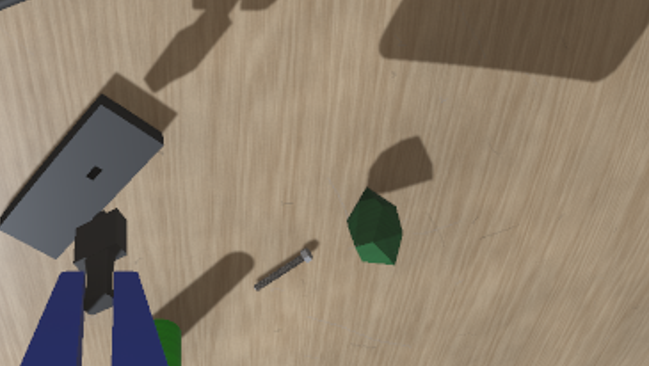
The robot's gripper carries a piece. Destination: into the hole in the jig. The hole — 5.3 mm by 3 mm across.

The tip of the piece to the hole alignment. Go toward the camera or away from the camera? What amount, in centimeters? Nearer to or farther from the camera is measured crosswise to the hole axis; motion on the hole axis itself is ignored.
toward, 0.05 cm
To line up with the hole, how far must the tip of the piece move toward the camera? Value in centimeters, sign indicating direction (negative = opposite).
0.05
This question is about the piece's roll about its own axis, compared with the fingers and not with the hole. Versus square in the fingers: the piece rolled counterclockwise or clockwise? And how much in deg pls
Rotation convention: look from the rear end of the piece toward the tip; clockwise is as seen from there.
Hard to tell from this view: somewhere between 26 deg counterclockwise and 61 deg counterclockwise. A closer look or another angle would help.
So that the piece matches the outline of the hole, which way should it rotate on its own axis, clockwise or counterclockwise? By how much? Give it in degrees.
Can't tell exactly from this view: somewhere between 8 deg counterclockwise and 43 deg counterclockwise. A closer look or another angle would help.
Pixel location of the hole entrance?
[94, 173]
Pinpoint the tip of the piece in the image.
[101, 212]
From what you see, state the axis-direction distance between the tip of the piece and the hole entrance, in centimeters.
1.94 cm
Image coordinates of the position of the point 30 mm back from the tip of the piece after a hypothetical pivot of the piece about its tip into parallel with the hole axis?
[99, 283]
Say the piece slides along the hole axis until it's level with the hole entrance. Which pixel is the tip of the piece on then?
[102, 174]
